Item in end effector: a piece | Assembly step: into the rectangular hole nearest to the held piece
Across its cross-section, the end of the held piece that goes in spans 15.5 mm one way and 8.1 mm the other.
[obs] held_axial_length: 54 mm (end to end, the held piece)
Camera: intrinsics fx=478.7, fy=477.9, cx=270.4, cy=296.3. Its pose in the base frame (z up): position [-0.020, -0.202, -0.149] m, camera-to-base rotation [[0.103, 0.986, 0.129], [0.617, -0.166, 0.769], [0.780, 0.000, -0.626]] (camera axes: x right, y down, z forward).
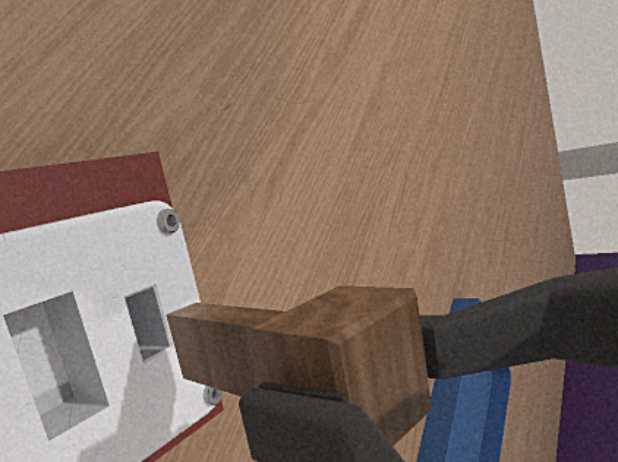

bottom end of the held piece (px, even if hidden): (187, 340)
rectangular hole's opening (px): (149, 323)
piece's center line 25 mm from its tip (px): (260, 354)
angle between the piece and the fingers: 9°
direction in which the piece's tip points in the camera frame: [-0.68, -0.05, 0.73]
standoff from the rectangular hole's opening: 11.3 mm
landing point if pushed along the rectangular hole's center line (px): (156, 337)
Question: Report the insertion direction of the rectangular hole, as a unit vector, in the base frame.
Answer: [0.00, 0.00, -1.00]
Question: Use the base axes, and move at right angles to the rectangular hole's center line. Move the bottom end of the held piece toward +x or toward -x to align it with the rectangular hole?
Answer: -x
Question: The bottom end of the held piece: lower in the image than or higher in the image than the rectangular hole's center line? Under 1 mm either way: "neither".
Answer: lower
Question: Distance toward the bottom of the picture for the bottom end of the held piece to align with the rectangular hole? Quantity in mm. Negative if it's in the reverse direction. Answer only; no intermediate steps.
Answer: -3.2
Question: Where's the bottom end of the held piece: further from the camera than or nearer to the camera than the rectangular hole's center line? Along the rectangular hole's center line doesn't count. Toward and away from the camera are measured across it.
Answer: further
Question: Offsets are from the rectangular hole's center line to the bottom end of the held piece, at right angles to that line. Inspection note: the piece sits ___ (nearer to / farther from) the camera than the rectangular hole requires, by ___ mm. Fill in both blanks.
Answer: Farther from, 2.4 mm
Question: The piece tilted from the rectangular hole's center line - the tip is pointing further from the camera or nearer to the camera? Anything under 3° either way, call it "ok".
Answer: further
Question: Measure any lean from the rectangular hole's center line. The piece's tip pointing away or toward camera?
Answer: away
